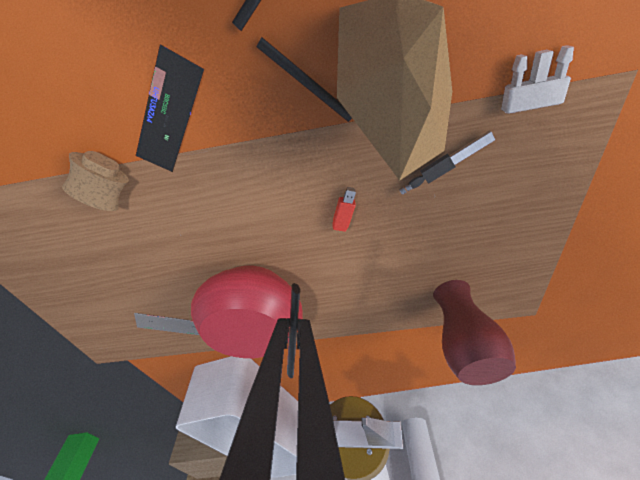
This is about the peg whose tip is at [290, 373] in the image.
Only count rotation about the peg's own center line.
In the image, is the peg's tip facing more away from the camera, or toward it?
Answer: Away
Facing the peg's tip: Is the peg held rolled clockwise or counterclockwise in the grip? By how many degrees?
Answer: Clockwise, 20°
